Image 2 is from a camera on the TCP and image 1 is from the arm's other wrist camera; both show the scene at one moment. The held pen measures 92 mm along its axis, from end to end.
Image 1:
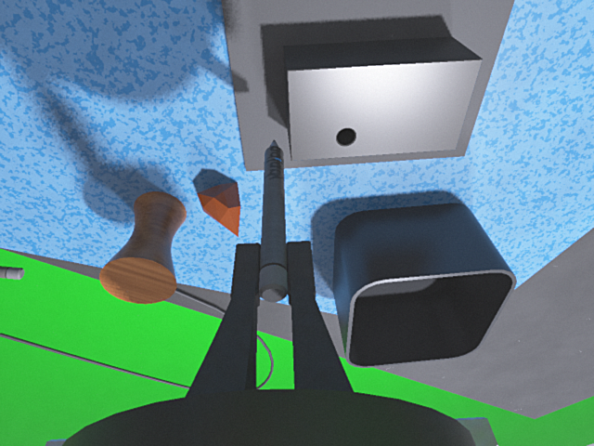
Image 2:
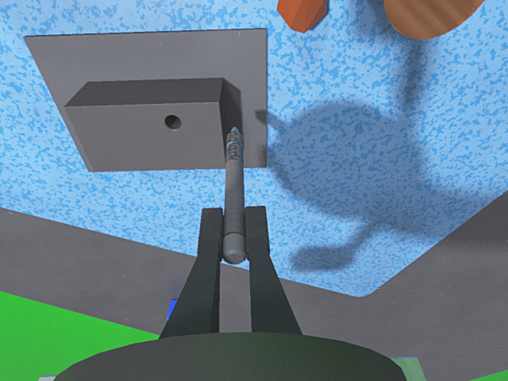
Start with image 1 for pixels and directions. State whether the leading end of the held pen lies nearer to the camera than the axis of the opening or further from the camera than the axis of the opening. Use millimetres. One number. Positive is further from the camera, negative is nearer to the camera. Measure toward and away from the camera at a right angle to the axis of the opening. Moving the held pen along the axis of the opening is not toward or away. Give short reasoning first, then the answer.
Image 1: leading end at [274, 140], opening at [346, 137]
Image 2: leading end at [234, 126], opening at [172, 122]
Let g be the gap along the axis, d the offset away from image 1's camera, and s the offset to the right in image 1
s ≈ -34.8 mm
In image 1 it looks -11.5 mm out along the axis: 0.52 g + 0.84 d + 0.15 s = -11.5
In image 2 it looks -11.6 mm out along the axis: 0.54 g - 0.66 d + 0.53 s = -11.6
Solving: g = 2.0 mm, d = -8.7 mm
Final answer: -8.7

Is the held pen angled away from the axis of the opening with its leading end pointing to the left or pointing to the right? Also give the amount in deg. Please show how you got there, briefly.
Leading end at [274, 140]
50 mm back along its center line: [273, 205]
If it were straight, that would be at [278, 205]
The difference has a component of 4.7 px to the left
At about 2.58 px/mm, that's 4.7 / 2.58 = 1.8 mm
Its rear end leans asin(1.8 / 50) = 2° that way, so its leading end points to the right
Final answer: right, 2 deg

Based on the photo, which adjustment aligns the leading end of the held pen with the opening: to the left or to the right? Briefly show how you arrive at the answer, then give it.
Leading end at [274, 140], opening at [346, 137]
Gap along the axis ≈ 2.2 mm
Pushed straight in, it lands at [274, 138]
Its miss has a component of 70.8 px to the left
Scale that way ≈ 2.03 px/mm
Offset = 70.8 / 2.03 = 34.9 mm
Final answer: right

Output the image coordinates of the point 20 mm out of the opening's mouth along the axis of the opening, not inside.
[354, 158]

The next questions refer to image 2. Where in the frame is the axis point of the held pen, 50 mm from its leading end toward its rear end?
[234, 182]

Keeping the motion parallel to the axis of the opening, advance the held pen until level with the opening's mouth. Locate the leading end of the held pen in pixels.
[235, 124]
